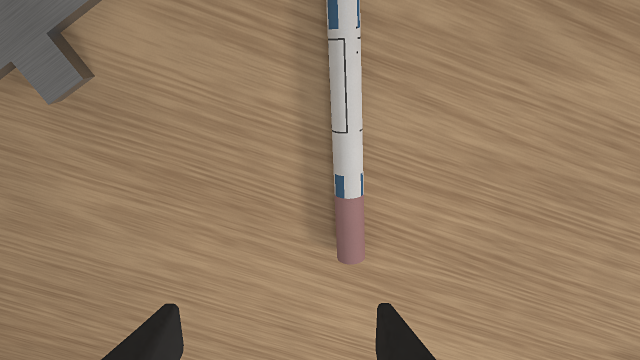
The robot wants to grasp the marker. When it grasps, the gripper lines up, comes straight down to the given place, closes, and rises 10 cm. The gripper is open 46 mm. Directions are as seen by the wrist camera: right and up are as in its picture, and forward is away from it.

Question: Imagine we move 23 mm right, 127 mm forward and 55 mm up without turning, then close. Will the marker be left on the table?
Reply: No.
